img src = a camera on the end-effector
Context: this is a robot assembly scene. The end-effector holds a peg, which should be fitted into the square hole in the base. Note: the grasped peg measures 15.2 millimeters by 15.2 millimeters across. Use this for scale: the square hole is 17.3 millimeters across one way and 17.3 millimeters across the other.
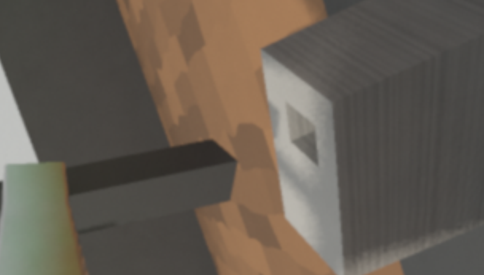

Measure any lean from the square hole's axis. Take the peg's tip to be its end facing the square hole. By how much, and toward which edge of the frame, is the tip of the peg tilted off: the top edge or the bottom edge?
11° toward the bottom edge
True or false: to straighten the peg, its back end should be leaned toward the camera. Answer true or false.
false
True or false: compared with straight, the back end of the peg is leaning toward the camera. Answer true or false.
true
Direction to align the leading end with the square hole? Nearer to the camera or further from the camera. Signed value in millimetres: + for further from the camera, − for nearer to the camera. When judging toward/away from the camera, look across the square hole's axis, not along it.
1
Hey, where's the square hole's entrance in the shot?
(301, 133)
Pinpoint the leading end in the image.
(221, 169)
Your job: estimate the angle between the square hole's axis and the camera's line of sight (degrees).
70
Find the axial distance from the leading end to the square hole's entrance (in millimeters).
28
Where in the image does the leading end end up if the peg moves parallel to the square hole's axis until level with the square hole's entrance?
(302, 133)
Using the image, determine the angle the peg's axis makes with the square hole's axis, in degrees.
21
